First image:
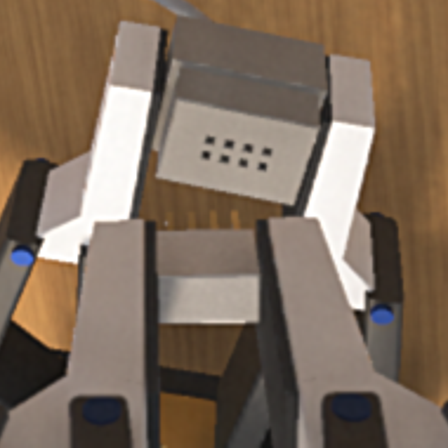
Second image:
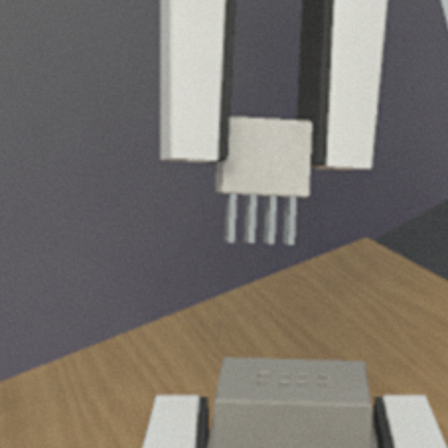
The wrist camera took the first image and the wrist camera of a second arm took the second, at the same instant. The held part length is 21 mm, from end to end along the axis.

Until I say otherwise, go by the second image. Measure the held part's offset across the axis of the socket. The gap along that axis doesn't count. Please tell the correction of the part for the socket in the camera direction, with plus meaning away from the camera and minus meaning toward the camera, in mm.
-3.8 mm
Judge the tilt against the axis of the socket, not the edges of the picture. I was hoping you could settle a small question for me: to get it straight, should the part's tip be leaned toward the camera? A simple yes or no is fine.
No
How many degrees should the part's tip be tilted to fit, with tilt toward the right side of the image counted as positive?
2°
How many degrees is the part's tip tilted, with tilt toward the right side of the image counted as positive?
-2°
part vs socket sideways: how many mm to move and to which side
6.3 mm, right
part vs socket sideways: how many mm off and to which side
6.3 mm, left
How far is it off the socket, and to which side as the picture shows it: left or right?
6.3 mm to the left
